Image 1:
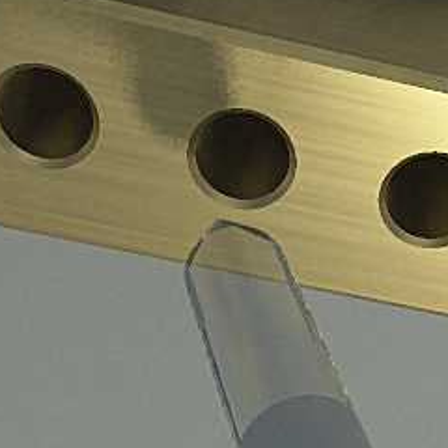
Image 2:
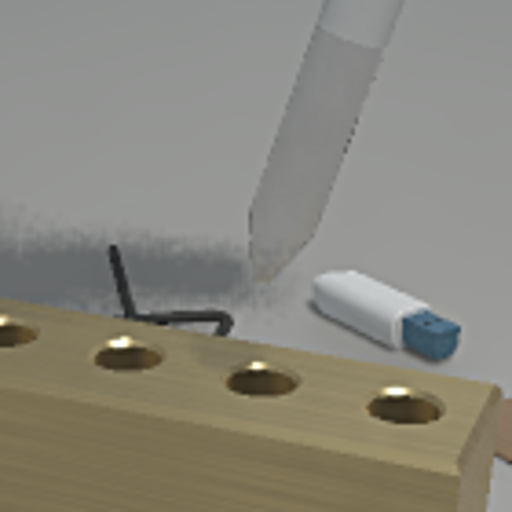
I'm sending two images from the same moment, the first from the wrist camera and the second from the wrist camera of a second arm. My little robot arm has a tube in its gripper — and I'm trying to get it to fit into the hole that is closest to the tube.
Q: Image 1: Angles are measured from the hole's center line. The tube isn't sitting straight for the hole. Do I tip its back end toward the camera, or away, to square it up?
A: Away
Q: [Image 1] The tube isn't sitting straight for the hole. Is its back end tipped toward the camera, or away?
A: Toward
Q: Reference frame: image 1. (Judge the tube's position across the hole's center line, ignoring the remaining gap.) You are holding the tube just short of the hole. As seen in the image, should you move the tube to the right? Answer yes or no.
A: Yes
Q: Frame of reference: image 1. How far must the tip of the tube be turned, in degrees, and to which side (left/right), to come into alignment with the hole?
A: 15 degrees, right
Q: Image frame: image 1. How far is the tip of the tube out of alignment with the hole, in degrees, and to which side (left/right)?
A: 15 degrees, left
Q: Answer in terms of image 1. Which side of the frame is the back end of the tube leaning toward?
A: Right
